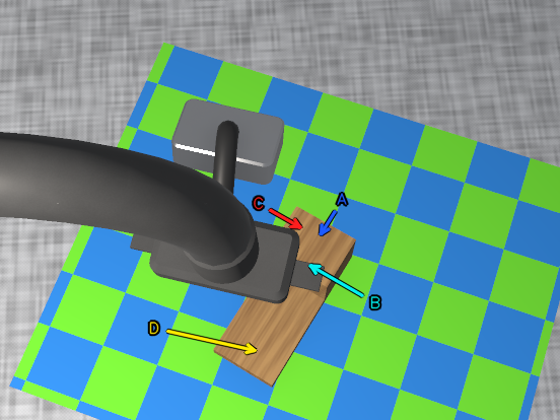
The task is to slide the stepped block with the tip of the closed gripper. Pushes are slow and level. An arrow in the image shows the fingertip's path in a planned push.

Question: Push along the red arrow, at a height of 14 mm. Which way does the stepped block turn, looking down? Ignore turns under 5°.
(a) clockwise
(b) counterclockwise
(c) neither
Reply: a
